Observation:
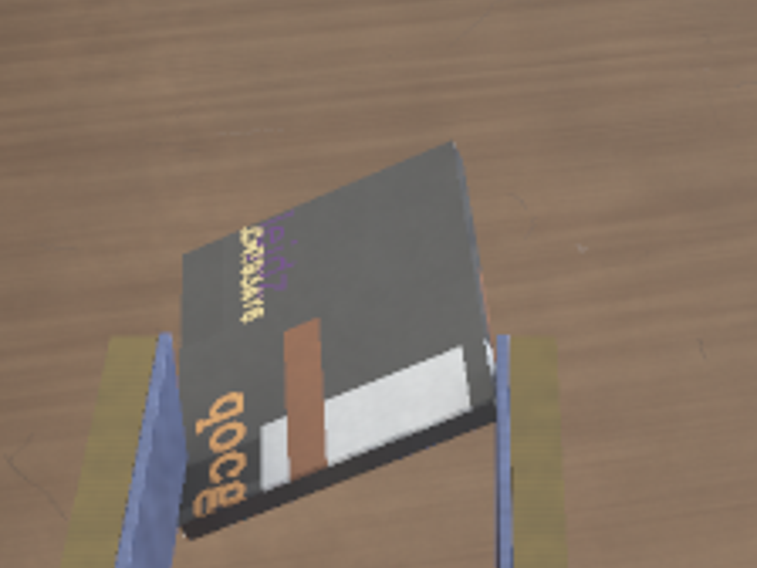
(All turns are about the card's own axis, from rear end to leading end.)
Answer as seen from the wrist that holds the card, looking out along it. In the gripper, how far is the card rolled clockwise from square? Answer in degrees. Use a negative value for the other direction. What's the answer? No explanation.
-23
